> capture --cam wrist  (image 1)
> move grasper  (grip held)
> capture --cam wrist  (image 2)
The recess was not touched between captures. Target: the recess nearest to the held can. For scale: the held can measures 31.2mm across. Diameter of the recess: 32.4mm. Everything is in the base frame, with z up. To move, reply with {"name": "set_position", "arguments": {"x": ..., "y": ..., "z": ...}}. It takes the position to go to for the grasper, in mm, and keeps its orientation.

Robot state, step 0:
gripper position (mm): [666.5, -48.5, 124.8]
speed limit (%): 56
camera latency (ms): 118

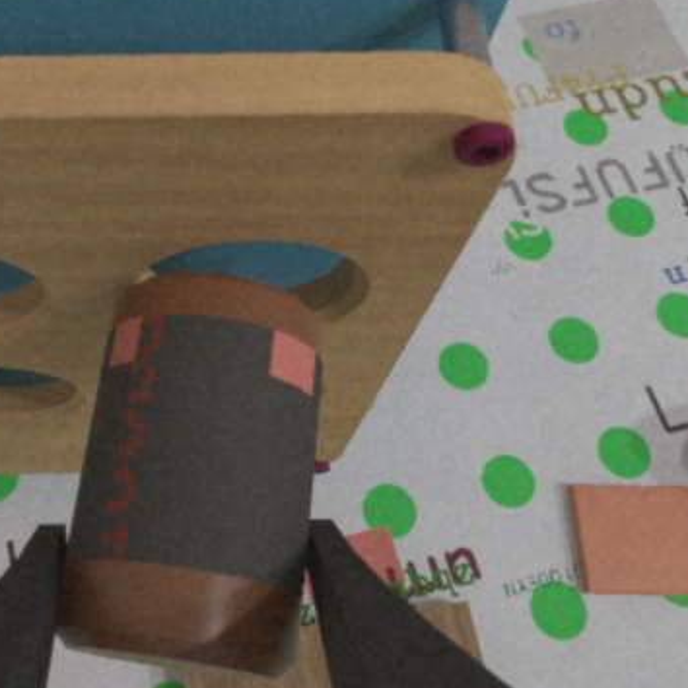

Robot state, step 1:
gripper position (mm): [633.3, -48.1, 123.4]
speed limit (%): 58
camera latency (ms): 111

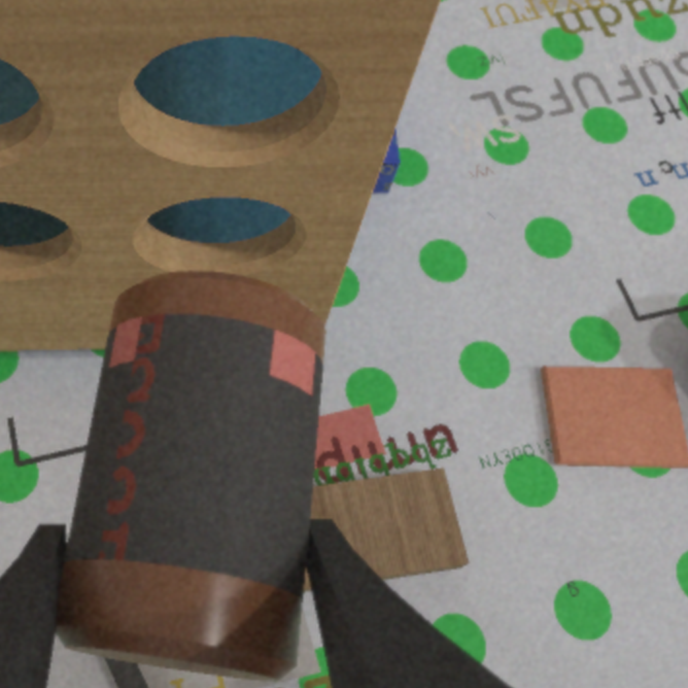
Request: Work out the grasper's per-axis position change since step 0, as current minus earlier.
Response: [-33.2, 0.4, -1.4]
